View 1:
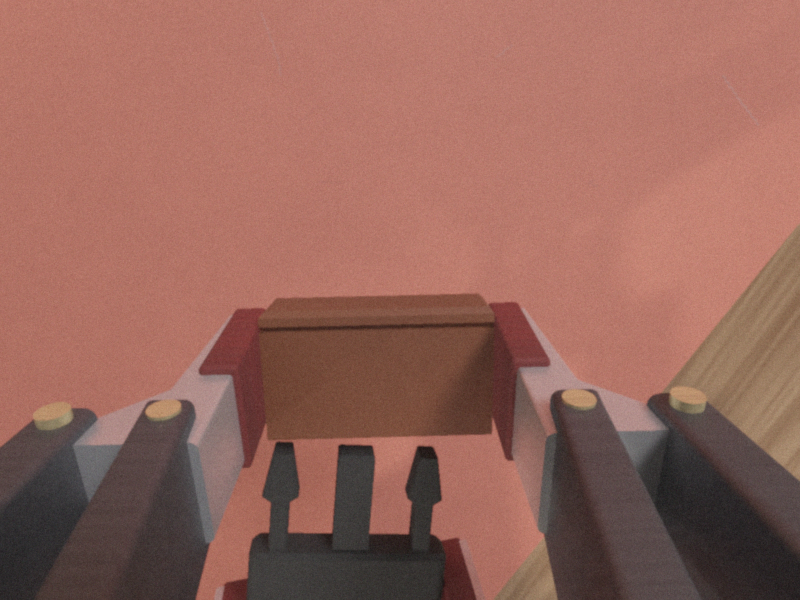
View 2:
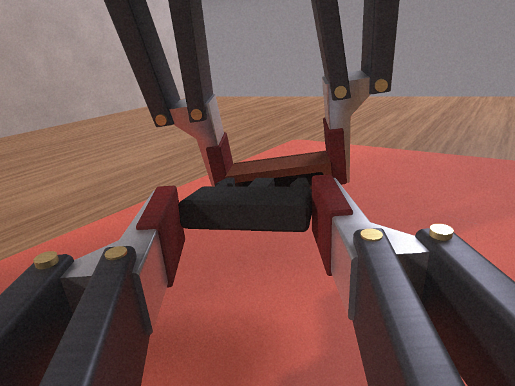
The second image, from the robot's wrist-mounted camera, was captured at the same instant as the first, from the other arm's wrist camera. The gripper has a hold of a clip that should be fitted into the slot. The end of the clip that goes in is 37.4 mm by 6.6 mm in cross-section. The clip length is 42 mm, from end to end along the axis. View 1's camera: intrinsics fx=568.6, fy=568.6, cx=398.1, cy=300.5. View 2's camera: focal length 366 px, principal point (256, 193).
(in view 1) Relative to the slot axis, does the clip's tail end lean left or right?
left

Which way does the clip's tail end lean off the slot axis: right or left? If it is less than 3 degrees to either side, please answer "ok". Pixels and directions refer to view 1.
left

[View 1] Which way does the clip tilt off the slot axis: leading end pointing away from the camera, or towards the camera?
away

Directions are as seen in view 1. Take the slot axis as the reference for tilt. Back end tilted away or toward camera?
toward

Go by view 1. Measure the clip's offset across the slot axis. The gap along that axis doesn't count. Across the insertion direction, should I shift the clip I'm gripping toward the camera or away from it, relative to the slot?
I should shift it away from the camera.

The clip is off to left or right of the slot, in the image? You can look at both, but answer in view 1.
Left

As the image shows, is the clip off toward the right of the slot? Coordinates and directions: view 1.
No

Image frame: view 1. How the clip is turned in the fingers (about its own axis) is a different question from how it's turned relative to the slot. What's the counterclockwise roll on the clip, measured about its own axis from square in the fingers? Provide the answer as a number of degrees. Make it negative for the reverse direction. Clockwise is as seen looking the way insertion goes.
-1

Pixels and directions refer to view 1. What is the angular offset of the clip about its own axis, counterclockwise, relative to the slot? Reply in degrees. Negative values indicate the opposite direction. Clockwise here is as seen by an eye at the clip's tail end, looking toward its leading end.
-6

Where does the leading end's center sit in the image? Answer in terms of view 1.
(356, 450)

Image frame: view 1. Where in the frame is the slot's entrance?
(380, 422)

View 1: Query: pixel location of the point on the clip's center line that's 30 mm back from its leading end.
(346, 581)

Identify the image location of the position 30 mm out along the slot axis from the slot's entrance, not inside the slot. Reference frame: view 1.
(384, 547)

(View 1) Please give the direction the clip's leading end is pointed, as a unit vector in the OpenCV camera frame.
[0.08, -0.98, -0.15]

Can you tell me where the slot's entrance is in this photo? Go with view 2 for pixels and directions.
(279, 185)

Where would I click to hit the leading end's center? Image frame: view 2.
(265, 185)

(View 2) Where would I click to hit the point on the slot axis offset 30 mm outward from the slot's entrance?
(276, 210)

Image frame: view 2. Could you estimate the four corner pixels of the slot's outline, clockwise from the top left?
(234, 183), (323, 171), (325, 187), (237, 198)

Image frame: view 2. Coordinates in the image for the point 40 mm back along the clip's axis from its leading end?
(241, 215)

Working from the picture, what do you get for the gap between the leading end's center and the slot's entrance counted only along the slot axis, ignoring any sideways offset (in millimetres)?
5.0 mm

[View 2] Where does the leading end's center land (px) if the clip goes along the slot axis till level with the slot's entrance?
(266, 181)

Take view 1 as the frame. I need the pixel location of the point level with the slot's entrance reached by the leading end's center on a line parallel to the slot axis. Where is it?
(355, 427)
